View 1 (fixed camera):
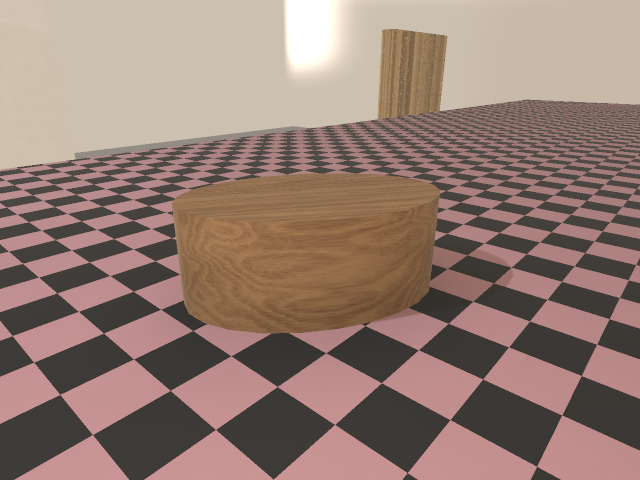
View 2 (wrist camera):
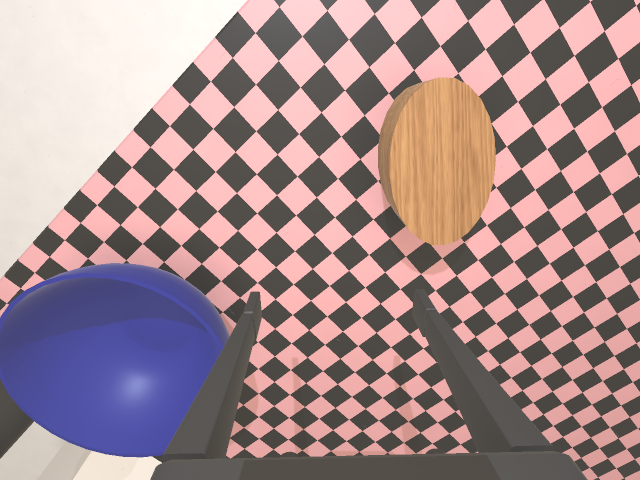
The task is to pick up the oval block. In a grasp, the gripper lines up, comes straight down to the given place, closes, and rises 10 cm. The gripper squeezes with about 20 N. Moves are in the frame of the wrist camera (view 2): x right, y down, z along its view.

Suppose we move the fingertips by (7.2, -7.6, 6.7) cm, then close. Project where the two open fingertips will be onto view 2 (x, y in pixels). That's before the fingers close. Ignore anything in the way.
(380, 177) and (488, 175)

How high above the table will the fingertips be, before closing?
2.6 cm

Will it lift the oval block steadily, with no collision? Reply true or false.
true

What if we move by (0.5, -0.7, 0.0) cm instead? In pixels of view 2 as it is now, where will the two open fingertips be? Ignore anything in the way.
(270, 290) and (421, 288)

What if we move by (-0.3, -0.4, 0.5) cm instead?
(257, 294) and (404, 292)

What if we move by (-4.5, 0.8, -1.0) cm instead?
(160, 326) and (322, 323)

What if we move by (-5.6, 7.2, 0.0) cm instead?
(149, 448) and (301, 445)

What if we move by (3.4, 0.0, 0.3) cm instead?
(328, 303) and (477, 300)

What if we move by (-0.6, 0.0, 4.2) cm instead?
(263, 291) and (384, 289)

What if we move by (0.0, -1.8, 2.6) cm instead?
(269, 265) and (400, 262)
